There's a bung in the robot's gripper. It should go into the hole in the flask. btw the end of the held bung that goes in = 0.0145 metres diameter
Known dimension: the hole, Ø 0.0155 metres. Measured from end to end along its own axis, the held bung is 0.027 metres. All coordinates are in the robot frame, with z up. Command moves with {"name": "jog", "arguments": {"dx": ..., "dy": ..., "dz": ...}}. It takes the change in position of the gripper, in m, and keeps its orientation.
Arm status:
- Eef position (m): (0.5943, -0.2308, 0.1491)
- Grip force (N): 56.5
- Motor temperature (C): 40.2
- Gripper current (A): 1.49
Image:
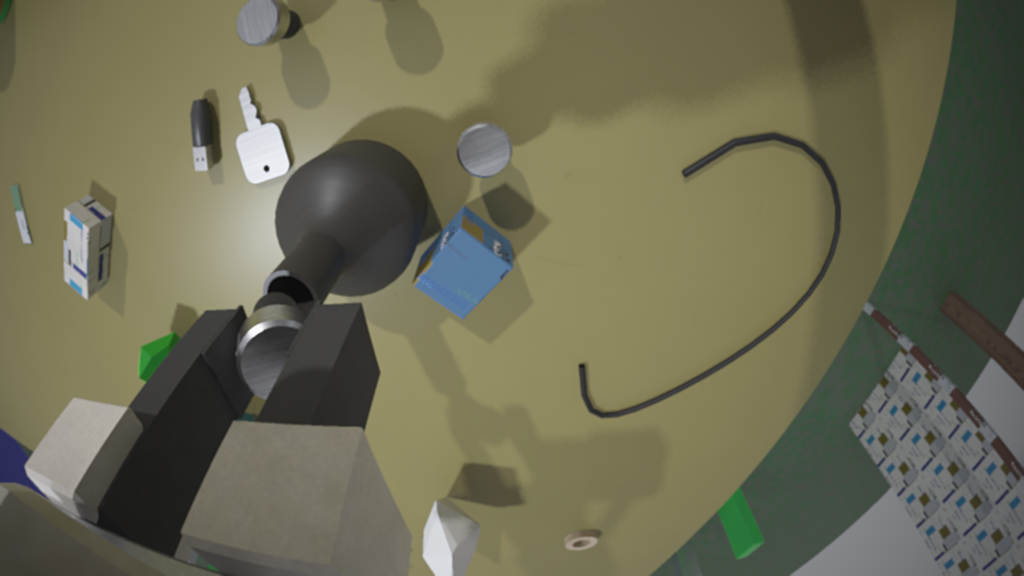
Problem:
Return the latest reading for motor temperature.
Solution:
40.2 C
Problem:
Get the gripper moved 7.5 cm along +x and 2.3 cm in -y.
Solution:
{"name": "jog", "arguments": {"dx": 0.0750, "dy": -0.0230, "dz": 0.0000}}
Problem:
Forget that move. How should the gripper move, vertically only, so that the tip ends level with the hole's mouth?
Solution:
{"name": "jog", "arguments": {"dx": 0.0000, "dy": 0.0000, "dz": -0.0087}}
